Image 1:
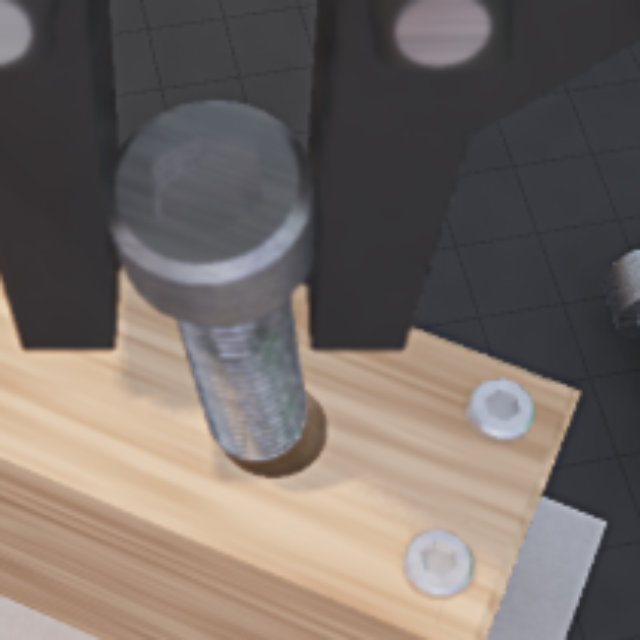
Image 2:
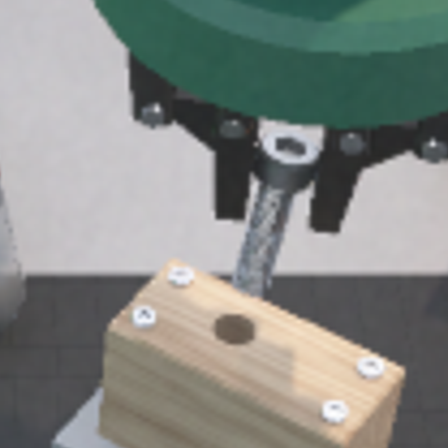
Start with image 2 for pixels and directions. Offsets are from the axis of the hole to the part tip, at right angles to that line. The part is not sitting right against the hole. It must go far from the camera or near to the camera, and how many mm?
Near to the camera, by 4 mm.
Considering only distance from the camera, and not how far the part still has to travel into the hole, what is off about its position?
It is too far from the camera
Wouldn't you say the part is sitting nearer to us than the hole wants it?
No
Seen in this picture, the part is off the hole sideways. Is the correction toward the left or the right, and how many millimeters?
Toward the left, 2 mm
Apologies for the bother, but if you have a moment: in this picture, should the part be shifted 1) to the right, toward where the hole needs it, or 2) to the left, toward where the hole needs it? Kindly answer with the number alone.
2
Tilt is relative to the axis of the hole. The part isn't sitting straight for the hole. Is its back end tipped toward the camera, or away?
Away
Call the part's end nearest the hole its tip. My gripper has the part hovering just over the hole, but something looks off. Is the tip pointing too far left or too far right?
Too far left.
